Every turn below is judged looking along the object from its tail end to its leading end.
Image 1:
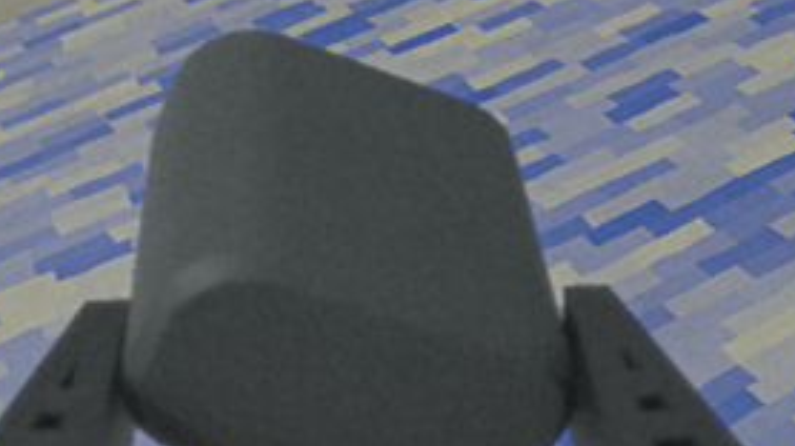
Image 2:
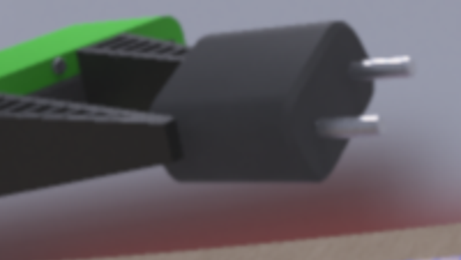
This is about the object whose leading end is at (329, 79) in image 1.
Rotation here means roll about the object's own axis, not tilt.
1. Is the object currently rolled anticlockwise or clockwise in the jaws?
Clockwise
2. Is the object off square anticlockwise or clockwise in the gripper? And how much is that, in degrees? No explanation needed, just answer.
25.0 degrees clockwise
